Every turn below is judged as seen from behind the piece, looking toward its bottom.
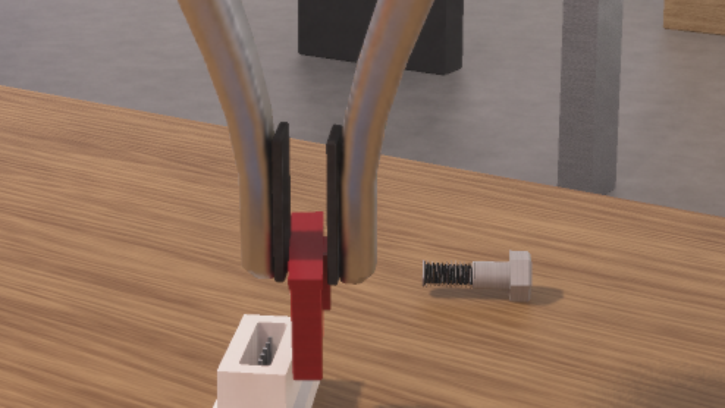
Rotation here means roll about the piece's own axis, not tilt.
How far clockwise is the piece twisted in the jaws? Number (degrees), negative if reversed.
-7
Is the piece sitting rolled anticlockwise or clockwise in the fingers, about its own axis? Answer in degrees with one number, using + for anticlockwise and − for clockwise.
+7
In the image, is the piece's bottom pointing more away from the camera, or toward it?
Away
